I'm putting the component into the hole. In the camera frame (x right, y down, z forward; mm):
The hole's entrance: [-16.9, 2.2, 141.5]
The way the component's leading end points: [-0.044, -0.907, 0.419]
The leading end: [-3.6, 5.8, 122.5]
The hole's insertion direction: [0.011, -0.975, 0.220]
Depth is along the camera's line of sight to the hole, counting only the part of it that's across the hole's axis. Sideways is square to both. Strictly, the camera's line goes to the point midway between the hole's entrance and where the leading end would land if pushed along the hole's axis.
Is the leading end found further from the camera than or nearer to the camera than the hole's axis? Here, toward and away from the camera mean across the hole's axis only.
nearer
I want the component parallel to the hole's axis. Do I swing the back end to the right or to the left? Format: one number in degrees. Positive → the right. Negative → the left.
-2
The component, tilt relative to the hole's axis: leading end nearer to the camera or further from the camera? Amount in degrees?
further, 12 degrees
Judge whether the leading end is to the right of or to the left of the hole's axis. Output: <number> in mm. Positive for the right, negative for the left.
12.0
